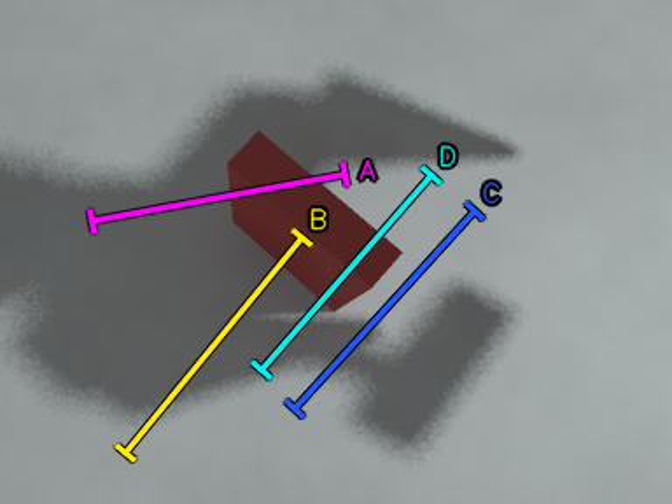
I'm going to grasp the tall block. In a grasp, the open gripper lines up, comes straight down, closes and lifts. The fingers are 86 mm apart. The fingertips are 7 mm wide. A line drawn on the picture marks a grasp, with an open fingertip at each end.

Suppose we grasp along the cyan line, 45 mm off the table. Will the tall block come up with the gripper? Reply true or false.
true
